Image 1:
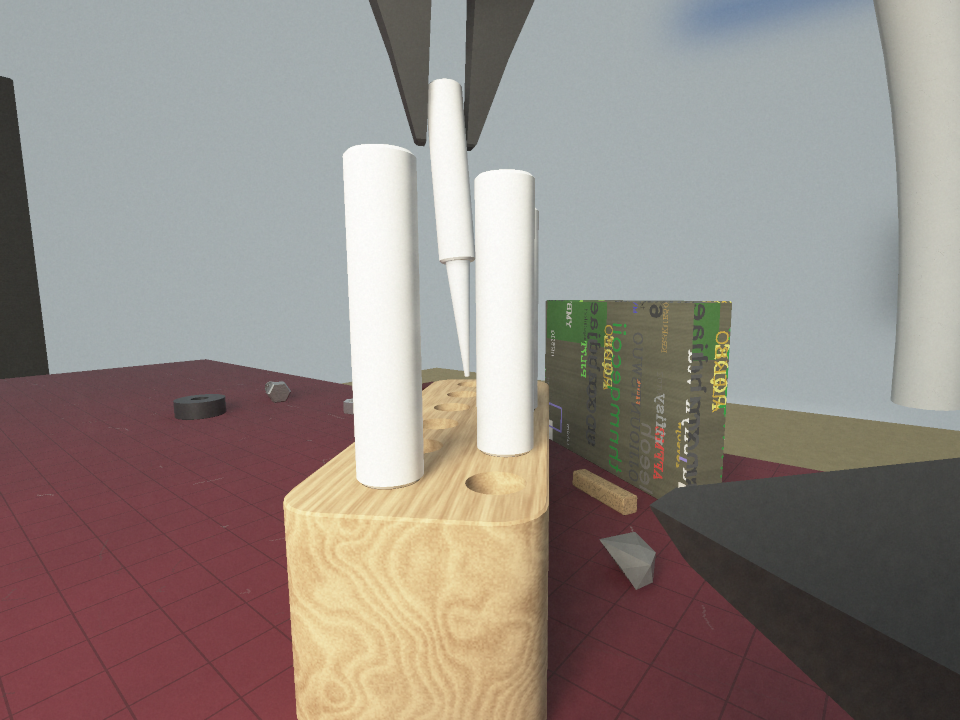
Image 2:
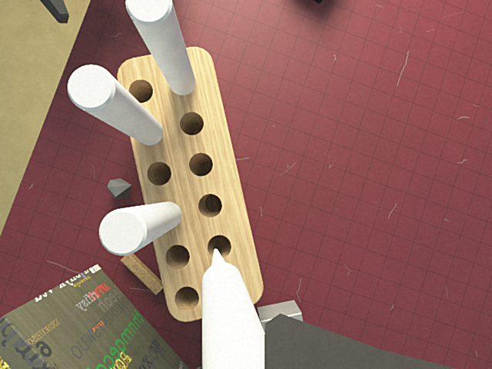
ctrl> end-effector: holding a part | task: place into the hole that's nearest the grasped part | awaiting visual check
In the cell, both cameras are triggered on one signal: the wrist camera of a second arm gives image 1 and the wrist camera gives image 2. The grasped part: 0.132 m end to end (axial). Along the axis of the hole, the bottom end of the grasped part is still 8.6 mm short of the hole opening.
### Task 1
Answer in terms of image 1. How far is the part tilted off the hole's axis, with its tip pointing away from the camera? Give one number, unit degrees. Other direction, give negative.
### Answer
-5

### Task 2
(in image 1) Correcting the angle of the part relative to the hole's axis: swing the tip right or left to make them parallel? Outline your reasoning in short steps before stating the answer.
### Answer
Tip at [467, 376]
50 mm back along its center line: [458, 268]
If it were straight, that would be at [465, 267]
The difference has a component of 7.6 px left
At about 2.18 px/mm, that's 7.6 / 2.18 = 3.5 mm
Its tail end leans asin(3.5 / 50) = 4° that way, so its tip points right
=> left
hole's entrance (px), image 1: [463, 394]
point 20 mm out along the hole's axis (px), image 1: [462, 352]
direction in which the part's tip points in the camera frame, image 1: [0.08, 1.00, 0.05]
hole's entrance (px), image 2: [219, 246]
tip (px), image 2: [215, 250]
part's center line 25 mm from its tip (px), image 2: [218, 262]
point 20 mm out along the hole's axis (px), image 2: [218, 253]
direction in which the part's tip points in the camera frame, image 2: [-0.15, -0.02, 0.99]
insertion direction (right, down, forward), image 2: [-0.06, 0.03, 1.00]
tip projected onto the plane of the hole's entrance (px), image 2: [216, 247]
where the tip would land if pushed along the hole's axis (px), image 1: [467, 394]
